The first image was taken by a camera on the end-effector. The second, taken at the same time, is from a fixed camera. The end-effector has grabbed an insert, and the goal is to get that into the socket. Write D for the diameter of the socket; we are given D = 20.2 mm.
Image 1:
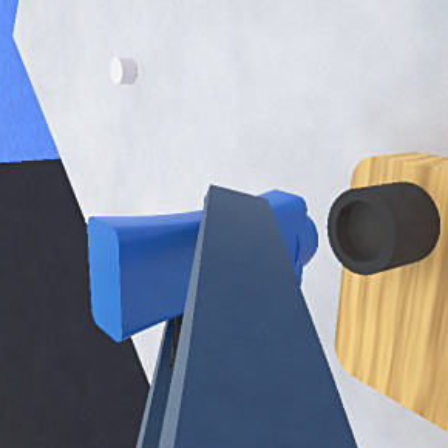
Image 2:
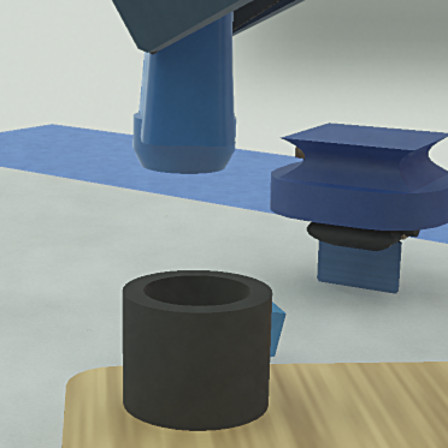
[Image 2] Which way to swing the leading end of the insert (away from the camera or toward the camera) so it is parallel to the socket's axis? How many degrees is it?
0°

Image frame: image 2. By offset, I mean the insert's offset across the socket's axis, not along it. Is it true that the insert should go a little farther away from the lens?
No

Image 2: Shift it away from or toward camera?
Toward

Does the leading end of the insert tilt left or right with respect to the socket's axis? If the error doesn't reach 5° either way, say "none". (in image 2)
none

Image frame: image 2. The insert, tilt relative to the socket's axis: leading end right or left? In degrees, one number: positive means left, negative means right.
+1
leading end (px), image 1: (299, 236)
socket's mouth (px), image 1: (359, 232)
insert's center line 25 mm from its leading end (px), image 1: (233, 250)
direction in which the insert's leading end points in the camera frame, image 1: [0.80, -0.17, 0.58]
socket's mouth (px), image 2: (197, 290)
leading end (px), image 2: (183, 165)
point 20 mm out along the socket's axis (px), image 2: (198, 184)
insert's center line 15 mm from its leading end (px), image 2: (185, 82)
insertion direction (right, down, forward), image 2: [0.00, 0.95, 0.30]
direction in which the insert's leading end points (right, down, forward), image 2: [-0.02, 0.95, 0.30]
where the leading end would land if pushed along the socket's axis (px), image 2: (181, 288)
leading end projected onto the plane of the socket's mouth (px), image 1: (353, 225)
